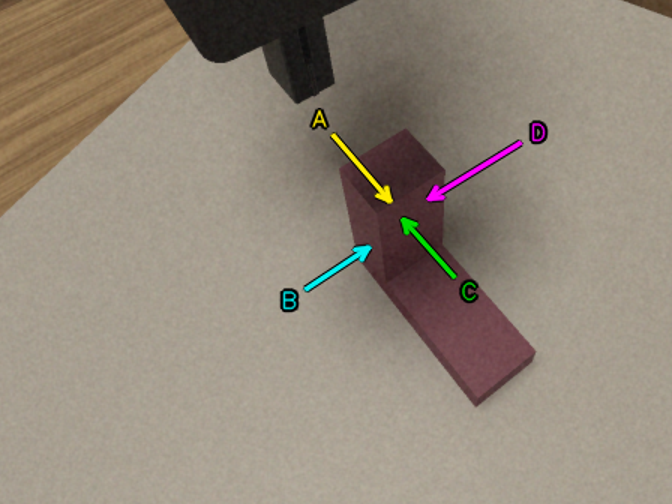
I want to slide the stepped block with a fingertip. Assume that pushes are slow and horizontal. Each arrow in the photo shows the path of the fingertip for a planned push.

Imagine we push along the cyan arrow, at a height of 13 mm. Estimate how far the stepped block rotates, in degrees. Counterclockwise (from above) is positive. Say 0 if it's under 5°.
-13
